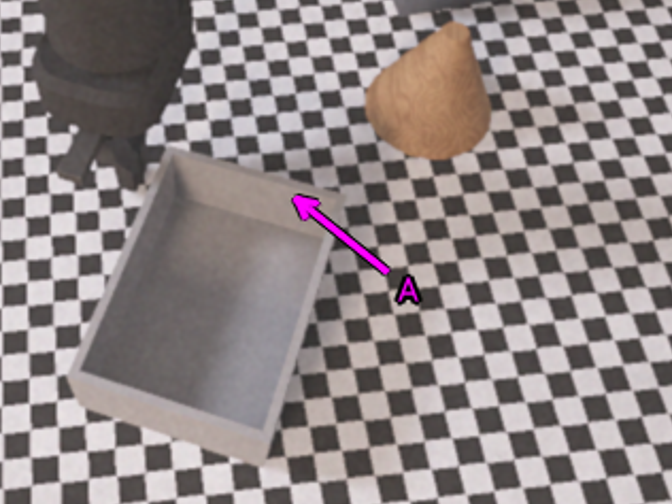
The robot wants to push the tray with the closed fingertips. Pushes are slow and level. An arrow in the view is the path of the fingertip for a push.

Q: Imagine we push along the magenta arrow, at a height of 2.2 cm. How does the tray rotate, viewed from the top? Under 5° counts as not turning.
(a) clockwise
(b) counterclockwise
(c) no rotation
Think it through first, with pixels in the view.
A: The push goes from (385, 270) to (297, 199).
In the view, it goes mostly left.
The center of mass is at (213, 305). Projected to the push's height, it's at (213, 298).
The push's line passes above the center of mass.
Pushing left, above the center of mass, turns it counterclockwise.
Answer: b
